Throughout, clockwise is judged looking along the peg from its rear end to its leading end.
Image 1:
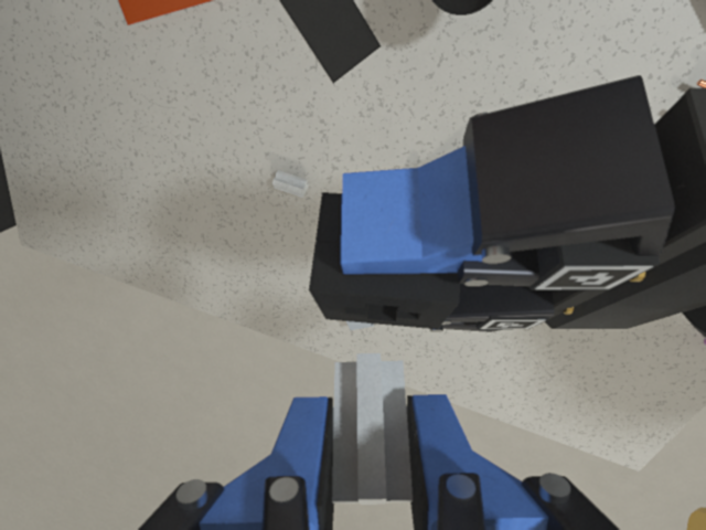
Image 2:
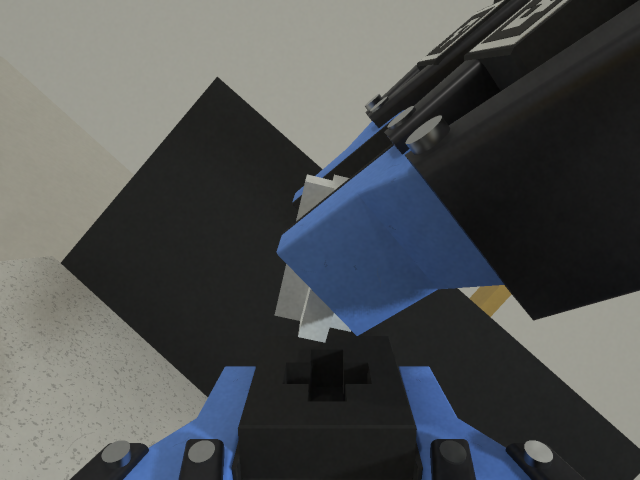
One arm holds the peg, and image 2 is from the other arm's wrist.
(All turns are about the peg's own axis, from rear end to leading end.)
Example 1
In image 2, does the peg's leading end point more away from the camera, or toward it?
away
